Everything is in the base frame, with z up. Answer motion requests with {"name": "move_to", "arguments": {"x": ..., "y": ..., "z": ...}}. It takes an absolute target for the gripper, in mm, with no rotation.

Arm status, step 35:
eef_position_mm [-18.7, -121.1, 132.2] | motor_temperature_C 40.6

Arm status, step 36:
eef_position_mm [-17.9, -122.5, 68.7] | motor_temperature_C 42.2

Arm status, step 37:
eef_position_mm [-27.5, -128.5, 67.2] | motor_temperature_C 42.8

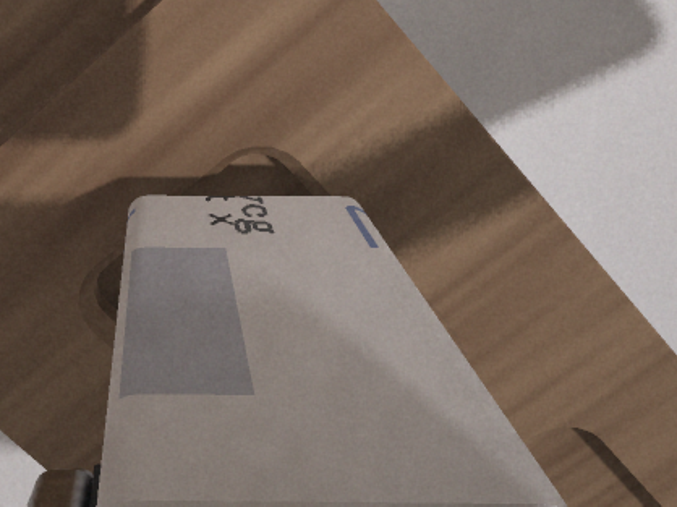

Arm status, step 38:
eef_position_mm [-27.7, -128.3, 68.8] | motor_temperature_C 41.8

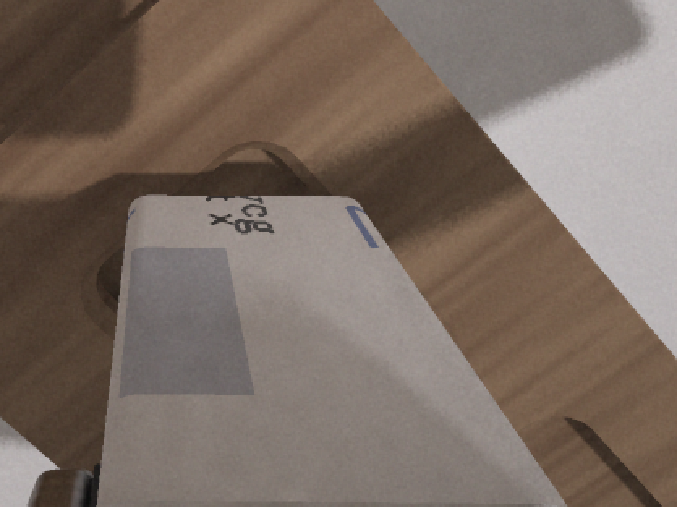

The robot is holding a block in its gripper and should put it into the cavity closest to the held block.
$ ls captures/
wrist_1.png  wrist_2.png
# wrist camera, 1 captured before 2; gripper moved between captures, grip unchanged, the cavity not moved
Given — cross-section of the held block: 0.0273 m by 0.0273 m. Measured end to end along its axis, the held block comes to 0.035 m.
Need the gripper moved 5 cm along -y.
{"name": "move_to", "arguments": {"x": -27.7, "y": -178.3, "z": 68.8}}
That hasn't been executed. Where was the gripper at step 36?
[-17.9, -122.5, 68.7]
